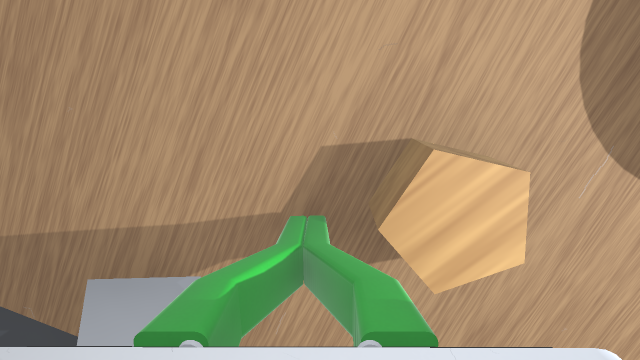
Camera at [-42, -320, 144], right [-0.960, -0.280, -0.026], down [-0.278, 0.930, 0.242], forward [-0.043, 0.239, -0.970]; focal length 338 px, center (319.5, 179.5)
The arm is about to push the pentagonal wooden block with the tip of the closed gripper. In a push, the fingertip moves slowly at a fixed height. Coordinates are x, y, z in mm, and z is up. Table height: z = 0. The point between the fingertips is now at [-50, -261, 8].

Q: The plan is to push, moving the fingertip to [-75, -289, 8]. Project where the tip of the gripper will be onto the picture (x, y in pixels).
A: [384, 192]

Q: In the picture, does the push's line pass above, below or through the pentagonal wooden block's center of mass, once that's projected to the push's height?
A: Above it

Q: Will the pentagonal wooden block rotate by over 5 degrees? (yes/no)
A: yes
